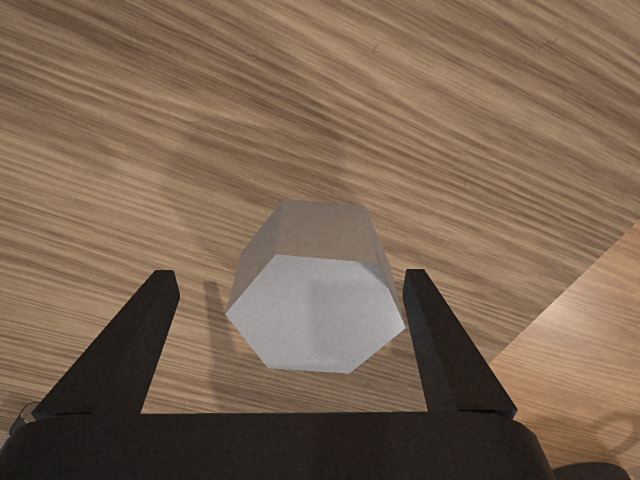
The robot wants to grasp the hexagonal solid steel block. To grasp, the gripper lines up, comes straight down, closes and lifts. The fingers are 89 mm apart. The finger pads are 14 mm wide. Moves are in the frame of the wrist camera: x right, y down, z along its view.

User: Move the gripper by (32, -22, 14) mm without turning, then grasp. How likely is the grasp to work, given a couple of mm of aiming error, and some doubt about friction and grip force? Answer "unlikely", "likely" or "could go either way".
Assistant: unlikely
